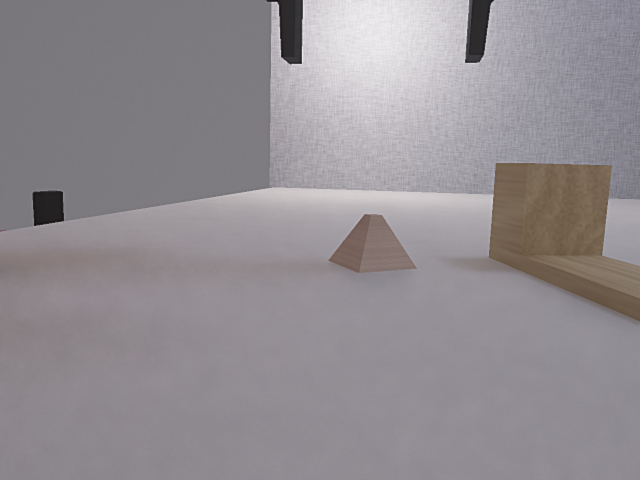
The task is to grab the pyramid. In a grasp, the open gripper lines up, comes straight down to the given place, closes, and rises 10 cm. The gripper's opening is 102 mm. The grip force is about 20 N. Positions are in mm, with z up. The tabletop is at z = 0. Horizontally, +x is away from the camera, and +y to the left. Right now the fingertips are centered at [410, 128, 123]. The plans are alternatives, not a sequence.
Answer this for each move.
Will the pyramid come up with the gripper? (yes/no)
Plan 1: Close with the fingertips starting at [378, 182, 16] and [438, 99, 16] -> no
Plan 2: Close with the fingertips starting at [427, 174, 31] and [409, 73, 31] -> no
